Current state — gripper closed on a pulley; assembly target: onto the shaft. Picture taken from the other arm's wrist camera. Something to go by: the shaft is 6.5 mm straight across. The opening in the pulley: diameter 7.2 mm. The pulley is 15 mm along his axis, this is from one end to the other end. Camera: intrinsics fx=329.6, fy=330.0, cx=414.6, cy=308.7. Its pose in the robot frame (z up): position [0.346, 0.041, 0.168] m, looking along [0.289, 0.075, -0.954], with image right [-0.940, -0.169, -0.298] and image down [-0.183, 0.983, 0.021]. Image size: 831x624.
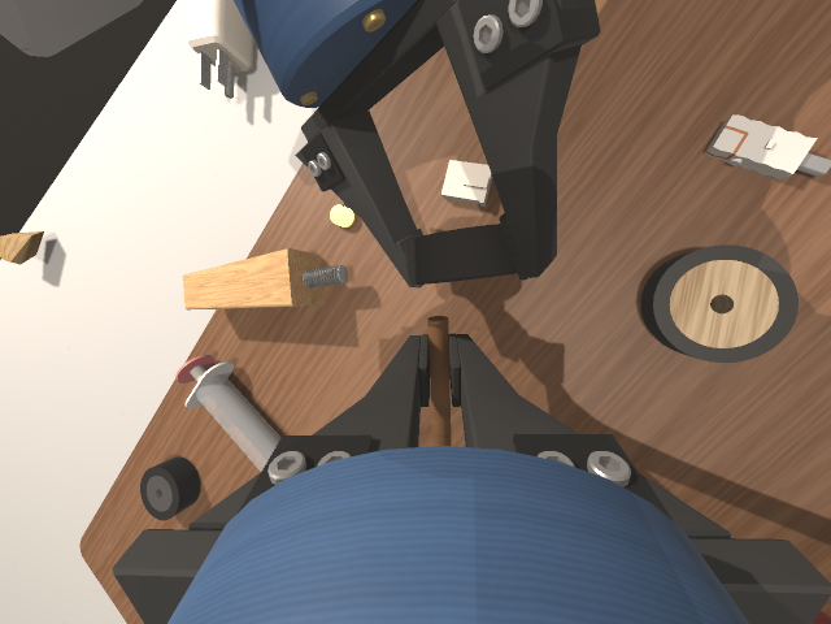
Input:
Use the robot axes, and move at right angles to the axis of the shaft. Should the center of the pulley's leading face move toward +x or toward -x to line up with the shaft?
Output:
+x

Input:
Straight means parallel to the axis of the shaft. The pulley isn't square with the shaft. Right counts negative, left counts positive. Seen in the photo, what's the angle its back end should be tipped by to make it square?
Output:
-5.2°

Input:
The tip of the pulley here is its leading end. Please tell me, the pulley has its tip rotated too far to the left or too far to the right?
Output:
Too far to the right.

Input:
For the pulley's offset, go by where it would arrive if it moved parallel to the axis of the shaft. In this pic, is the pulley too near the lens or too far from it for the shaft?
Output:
Too far

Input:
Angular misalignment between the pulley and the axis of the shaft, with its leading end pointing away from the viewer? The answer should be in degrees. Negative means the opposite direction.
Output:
-5.3

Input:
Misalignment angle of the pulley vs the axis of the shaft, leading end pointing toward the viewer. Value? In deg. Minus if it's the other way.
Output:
5.3

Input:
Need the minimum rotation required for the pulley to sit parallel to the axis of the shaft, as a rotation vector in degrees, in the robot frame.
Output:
[-4, -2, -6]

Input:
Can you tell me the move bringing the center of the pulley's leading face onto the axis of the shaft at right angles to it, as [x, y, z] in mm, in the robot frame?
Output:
[7.5, 4.6, 17.5]

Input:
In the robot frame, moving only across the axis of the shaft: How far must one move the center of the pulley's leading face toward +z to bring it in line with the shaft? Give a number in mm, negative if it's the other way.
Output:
17

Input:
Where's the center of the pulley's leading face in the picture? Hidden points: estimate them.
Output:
(471, 277)

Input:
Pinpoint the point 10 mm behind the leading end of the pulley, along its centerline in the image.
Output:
(468, 249)

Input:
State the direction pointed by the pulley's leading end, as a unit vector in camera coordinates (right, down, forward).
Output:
[0.12, 0.99, 0.10]

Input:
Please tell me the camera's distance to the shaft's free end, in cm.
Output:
10.5 cm

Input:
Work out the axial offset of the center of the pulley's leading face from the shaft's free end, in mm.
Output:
11 mm

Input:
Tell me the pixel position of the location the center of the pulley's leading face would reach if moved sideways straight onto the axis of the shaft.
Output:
(437, 284)

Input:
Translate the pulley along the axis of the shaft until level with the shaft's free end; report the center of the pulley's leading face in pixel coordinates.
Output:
(471, 307)
